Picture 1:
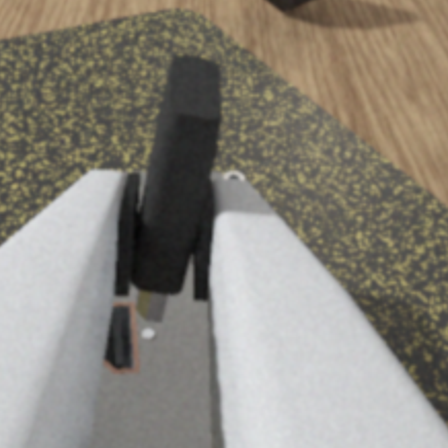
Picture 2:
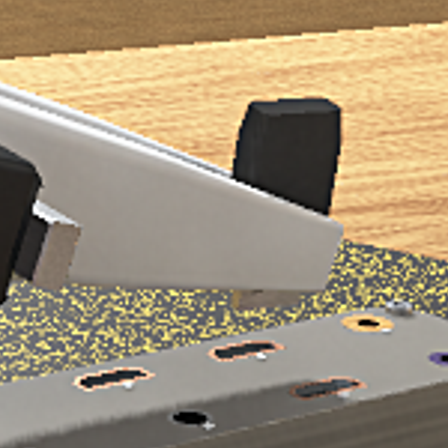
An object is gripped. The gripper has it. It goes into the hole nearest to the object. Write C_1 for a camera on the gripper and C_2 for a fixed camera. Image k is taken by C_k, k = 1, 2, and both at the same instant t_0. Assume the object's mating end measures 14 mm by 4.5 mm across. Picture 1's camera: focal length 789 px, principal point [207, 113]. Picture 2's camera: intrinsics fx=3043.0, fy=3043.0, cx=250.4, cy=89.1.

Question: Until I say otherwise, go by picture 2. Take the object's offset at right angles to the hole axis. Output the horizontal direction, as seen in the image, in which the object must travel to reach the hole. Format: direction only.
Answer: left

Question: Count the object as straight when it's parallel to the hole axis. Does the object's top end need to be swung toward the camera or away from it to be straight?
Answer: The top end needs to be swung away from the camera.

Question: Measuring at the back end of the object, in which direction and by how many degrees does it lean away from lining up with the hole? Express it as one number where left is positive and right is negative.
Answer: -5°

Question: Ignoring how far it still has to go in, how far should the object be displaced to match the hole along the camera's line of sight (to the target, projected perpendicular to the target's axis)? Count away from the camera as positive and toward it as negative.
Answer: +4.3 mm

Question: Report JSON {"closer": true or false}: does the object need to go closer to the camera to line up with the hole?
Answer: {"closer": false}

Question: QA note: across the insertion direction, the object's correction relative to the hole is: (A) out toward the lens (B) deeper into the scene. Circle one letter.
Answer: B

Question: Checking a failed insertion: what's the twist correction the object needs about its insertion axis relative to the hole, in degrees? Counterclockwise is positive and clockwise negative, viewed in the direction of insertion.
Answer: 8°

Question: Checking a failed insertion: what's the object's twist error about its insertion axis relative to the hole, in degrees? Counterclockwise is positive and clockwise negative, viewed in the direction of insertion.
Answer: -8°
